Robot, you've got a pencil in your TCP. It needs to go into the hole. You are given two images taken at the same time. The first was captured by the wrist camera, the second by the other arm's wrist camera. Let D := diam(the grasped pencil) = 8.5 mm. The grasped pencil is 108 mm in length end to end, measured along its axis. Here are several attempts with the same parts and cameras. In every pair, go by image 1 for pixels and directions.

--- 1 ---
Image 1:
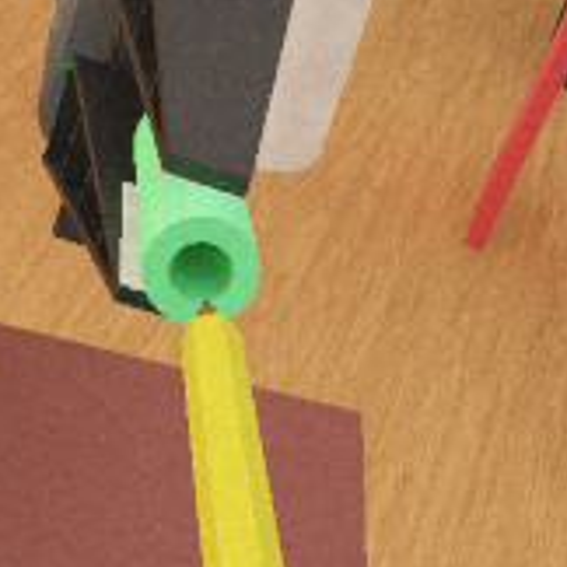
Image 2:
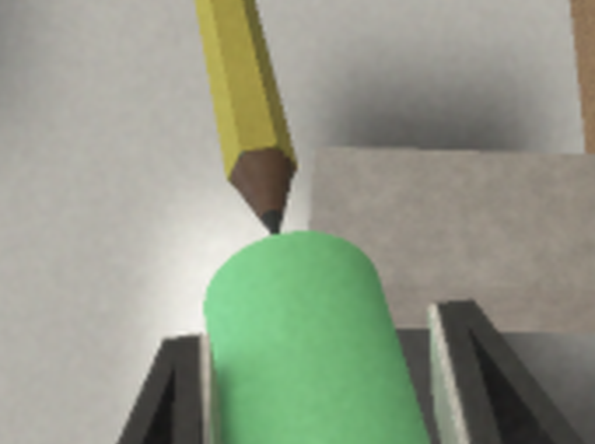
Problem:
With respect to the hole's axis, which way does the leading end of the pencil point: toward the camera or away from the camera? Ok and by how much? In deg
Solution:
0.1° away
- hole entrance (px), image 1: [201, 272]

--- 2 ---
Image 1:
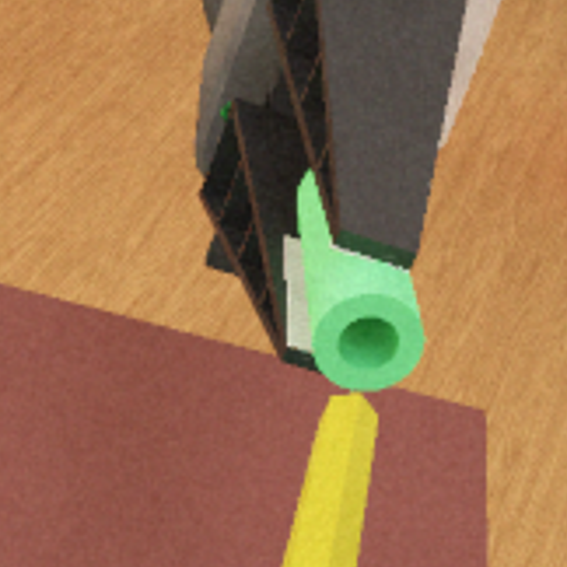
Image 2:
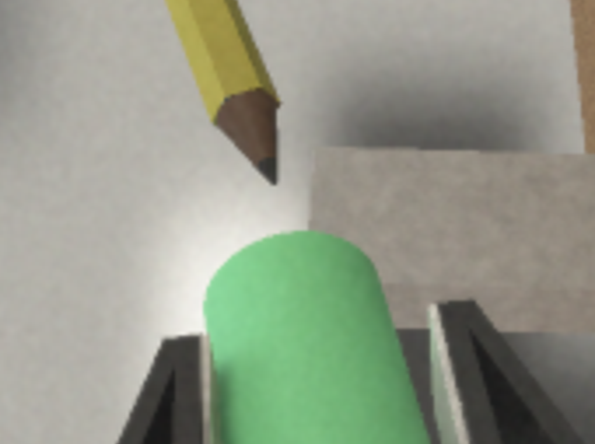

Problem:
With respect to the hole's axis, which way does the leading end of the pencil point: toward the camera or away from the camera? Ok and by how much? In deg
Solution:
13.6° away
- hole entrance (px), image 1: [368, 343]

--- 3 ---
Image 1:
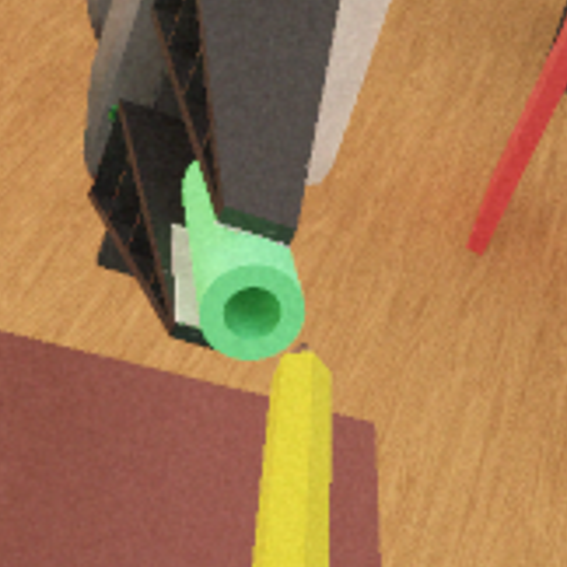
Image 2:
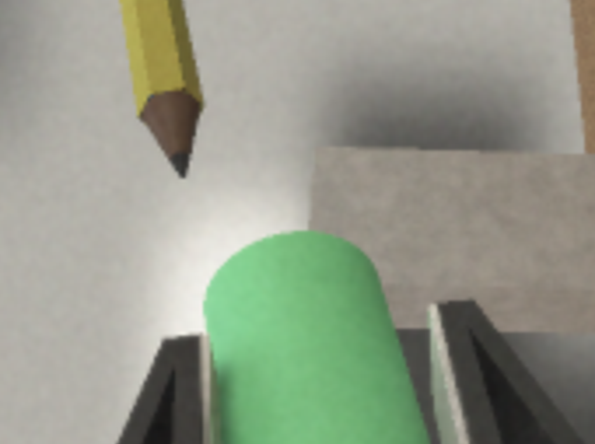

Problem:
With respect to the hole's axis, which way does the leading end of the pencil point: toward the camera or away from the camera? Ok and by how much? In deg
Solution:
6.9° away
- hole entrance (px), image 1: [252, 313]

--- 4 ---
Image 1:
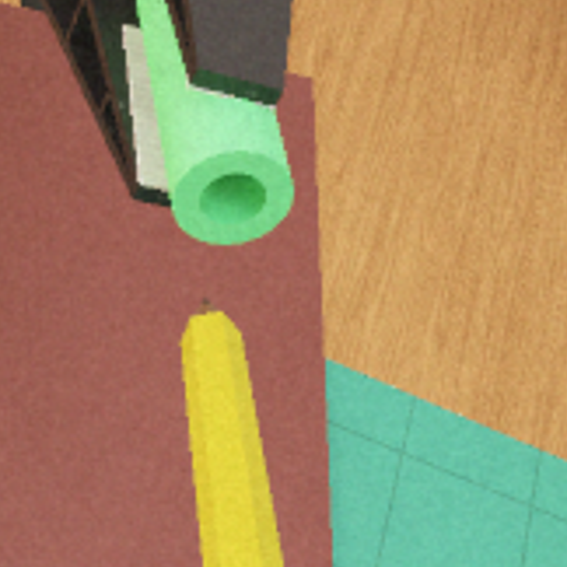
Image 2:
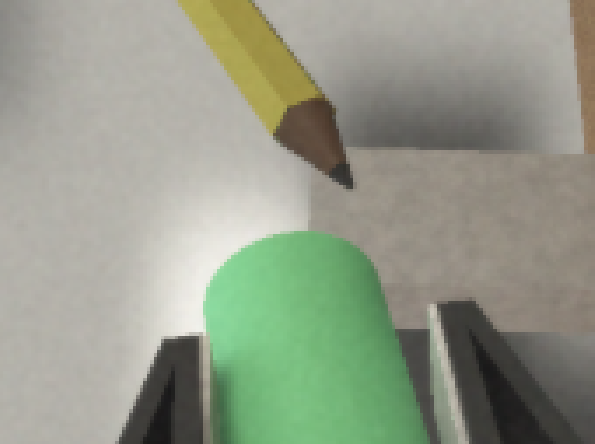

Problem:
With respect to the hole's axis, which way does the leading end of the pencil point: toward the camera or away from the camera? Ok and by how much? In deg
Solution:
20.8° away
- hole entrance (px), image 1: [233, 199]

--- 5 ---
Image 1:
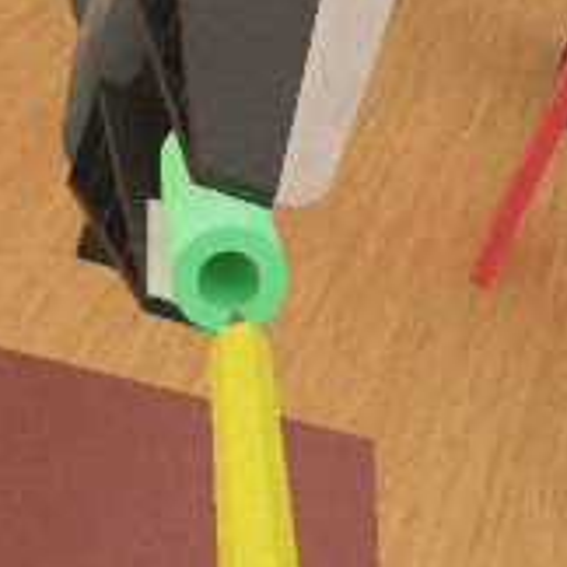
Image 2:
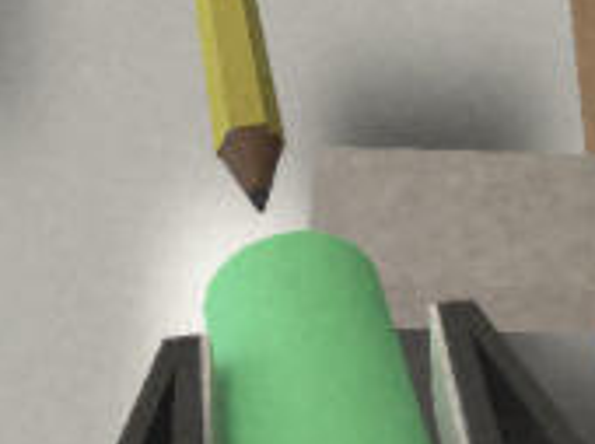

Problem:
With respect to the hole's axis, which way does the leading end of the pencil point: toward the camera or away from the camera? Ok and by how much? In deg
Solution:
0.0°
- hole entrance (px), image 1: [228, 280]
